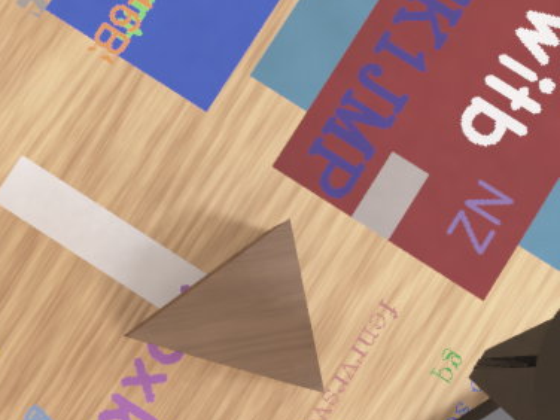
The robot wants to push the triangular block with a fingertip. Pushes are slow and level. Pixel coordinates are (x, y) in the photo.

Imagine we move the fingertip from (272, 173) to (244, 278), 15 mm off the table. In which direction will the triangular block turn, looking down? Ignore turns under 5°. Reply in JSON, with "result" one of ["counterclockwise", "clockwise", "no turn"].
{"result": "clockwise"}
